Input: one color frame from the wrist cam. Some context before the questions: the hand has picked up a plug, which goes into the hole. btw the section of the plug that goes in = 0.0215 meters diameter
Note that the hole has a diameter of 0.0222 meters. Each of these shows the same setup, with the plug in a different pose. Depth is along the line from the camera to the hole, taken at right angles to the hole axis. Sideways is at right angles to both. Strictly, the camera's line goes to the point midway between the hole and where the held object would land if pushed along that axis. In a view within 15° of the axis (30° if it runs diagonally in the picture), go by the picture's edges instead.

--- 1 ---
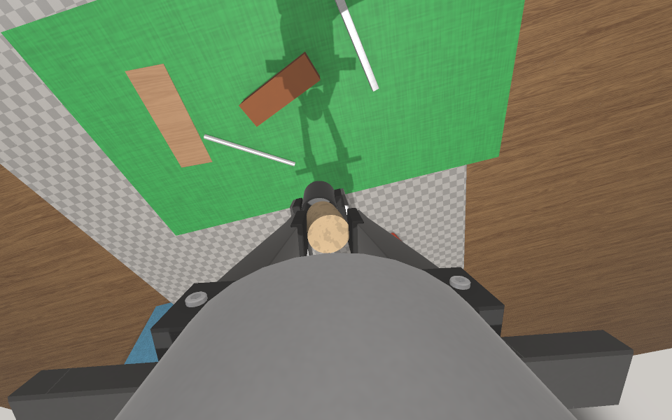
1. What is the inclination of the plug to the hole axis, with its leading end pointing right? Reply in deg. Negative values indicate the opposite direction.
-8
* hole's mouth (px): (319, 213)
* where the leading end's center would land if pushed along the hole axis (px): (322, 207)
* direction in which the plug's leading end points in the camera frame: [-0.20, -0.38, 0.90]

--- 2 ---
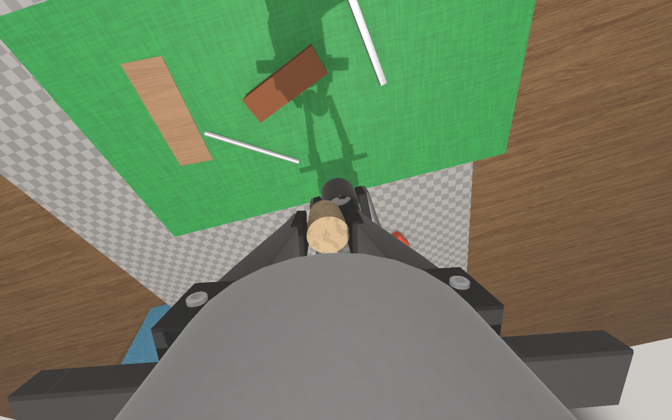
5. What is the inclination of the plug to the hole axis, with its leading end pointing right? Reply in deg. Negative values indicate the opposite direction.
-2
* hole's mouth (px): (342, 212)
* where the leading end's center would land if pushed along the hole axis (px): (324, 213)
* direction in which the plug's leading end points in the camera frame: [-0.11, -0.44, 0.89]

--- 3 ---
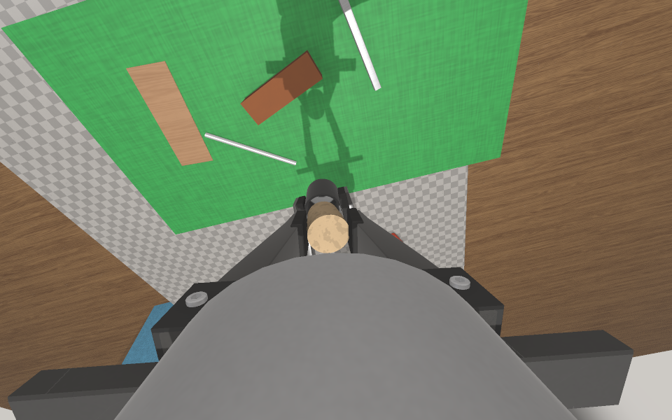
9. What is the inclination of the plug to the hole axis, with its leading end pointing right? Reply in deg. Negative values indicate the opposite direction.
-7
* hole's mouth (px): (322, 211)
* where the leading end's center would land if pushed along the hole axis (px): (322, 208)
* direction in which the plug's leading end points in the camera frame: [-0.17, -0.37, 0.91]

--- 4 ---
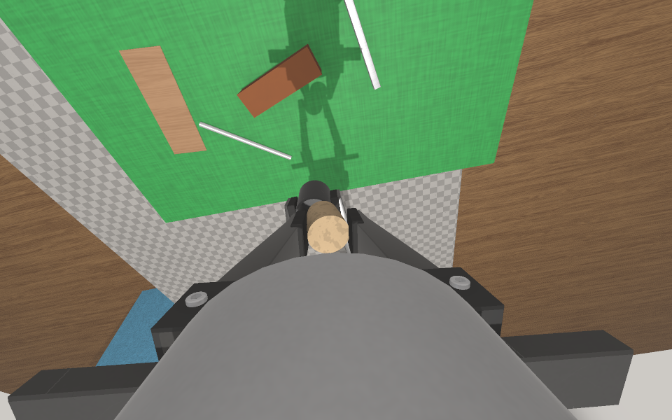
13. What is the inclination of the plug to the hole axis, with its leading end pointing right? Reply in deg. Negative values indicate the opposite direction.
-8
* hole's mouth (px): (314, 214)
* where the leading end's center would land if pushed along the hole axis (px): (322, 206)
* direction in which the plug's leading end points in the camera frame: [-0.19, -0.40, 0.90]

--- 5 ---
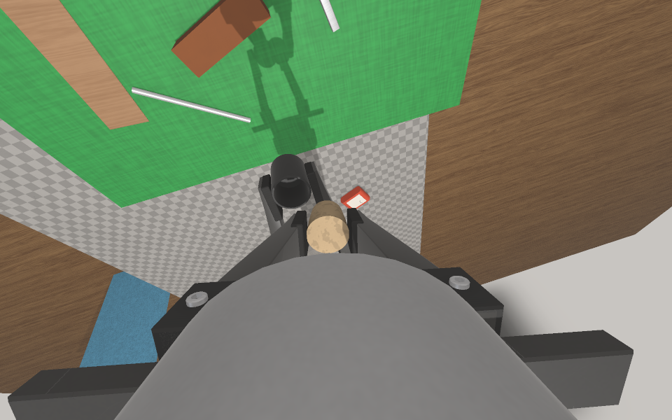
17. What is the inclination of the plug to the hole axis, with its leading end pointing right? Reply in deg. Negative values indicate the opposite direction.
8
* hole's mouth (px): (291, 193)
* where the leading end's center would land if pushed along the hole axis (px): (322, 201)
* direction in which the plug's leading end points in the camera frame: [-0.06, -0.42, 0.91]

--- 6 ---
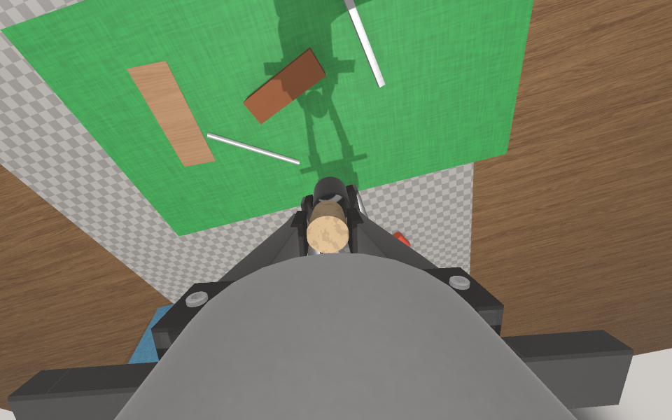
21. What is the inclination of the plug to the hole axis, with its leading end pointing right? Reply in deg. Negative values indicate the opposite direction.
2
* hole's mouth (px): (331, 210)
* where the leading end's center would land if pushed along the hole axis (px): (327, 210)
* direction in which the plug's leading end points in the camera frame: [-0.02, -0.42, 0.91]

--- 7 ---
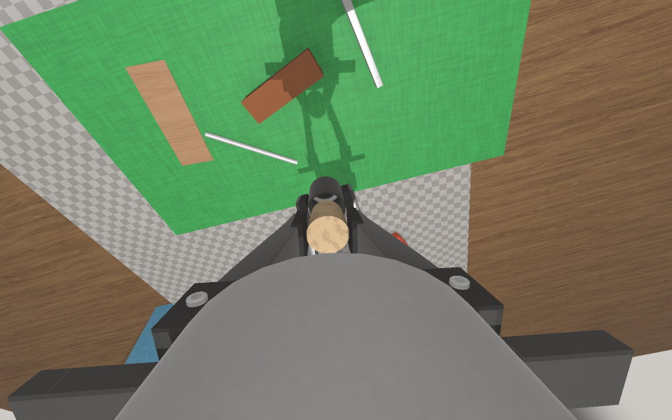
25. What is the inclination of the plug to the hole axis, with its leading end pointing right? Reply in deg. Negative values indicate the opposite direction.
0
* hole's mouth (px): (326, 209)
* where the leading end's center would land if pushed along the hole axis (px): (326, 209)
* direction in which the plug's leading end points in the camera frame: [-0.06, -0.42, 0.91]

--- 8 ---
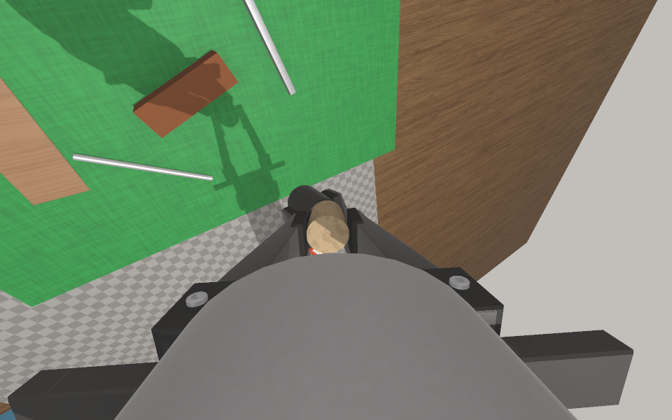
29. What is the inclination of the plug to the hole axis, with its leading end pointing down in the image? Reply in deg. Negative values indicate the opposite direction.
-20
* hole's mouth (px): (322, 216)
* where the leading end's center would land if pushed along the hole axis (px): (322, 211)
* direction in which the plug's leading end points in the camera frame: [-0.06, -0.42, 0.91]
